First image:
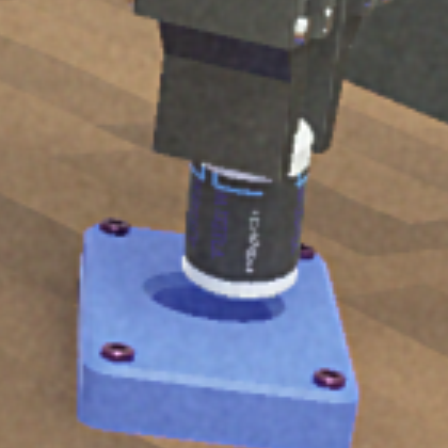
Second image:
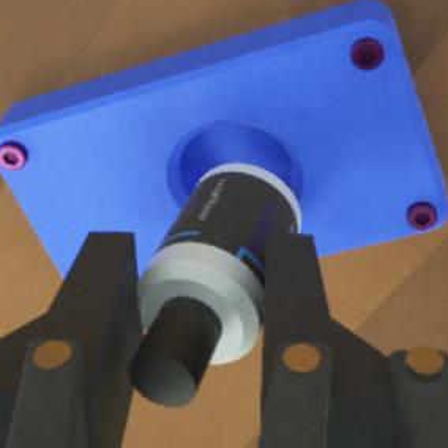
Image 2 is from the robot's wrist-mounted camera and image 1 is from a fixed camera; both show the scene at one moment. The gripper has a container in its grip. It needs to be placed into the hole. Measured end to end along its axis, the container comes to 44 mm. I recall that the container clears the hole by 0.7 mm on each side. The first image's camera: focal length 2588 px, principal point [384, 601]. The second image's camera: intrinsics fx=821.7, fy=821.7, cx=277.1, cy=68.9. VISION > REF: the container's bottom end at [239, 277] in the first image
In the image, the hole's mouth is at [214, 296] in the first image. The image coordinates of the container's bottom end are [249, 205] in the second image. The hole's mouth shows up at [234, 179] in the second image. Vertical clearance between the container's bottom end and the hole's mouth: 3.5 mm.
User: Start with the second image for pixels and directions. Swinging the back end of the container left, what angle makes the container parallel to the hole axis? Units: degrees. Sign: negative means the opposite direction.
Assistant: -12
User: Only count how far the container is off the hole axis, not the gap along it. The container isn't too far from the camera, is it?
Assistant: Yes, it is.
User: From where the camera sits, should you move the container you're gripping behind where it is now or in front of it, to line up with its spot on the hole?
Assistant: In front
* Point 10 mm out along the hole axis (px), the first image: [222, 244]
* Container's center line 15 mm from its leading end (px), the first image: [245, 204]
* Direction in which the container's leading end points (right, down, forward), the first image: [-0.11, 0.80, 0.58]
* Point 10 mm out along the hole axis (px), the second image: [228, 211]
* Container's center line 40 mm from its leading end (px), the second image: [170, 362]
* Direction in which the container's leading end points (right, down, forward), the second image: [0.26, -0.44, 0.86]
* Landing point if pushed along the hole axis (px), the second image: [251, 194]
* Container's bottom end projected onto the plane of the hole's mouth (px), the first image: [236, 296]
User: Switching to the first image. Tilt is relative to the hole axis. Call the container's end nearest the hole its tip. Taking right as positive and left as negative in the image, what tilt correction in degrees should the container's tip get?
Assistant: -3°
